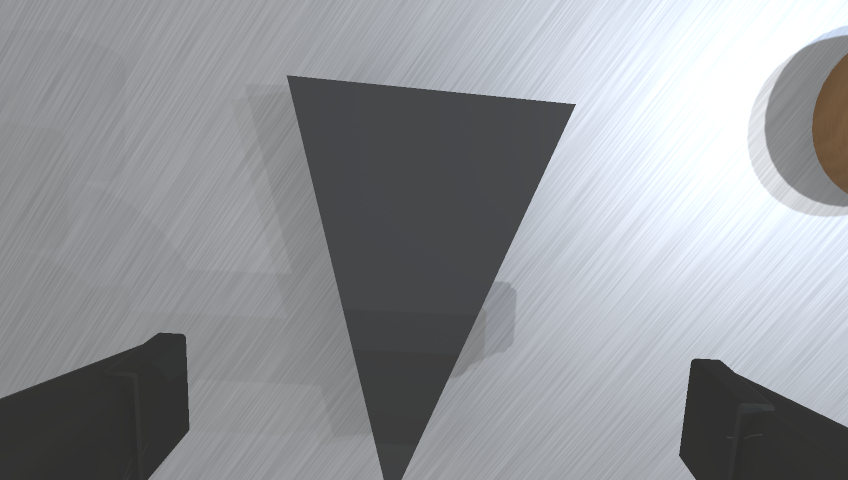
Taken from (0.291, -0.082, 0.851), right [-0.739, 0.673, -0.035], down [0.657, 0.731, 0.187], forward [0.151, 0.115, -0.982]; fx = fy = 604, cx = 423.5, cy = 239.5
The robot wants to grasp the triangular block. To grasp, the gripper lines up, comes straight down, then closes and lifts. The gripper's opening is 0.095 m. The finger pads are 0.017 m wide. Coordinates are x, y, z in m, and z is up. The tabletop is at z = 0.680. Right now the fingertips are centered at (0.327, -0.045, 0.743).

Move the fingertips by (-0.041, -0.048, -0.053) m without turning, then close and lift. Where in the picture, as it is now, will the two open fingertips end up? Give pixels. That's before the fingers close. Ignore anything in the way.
(248, 70) and (615, 84)

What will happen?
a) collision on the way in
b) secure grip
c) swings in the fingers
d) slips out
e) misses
b

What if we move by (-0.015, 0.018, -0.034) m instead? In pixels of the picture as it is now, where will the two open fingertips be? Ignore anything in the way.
(339, 339) and (726, 358)

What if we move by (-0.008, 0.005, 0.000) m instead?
(236, 377) and (735, 402)

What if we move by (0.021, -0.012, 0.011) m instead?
(35, 432) and (569, 460)

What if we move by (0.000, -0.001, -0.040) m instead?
(250, 315) and (620, 332)

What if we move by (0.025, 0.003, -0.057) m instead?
(220, 362) and (545, 378)
